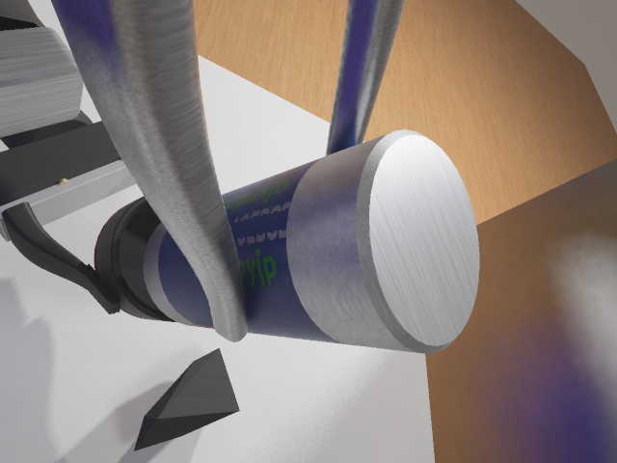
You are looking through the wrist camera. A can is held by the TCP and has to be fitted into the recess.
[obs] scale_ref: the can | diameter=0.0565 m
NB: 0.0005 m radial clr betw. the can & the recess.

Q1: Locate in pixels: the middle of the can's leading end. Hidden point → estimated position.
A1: [201, 265]

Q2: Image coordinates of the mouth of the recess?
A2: [182, 253]

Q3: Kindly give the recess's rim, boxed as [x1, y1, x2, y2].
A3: [121, 196, 232, 313]

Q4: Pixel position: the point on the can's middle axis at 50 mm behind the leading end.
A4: [264, 258]

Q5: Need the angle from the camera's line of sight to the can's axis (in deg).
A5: 28°

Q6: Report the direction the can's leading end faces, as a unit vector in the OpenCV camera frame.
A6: [-0.68, 0.12, 0.72]

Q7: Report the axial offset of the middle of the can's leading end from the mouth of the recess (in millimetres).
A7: 10.9 mm

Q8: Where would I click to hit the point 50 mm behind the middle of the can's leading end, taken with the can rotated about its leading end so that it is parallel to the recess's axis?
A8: [264, 257]

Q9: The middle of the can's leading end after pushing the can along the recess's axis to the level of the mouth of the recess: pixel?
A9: [191, 267]

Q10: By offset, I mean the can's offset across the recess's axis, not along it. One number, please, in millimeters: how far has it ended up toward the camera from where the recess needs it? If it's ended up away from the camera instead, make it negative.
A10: -3.5 mm

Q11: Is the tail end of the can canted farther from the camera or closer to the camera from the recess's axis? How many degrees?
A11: 0°
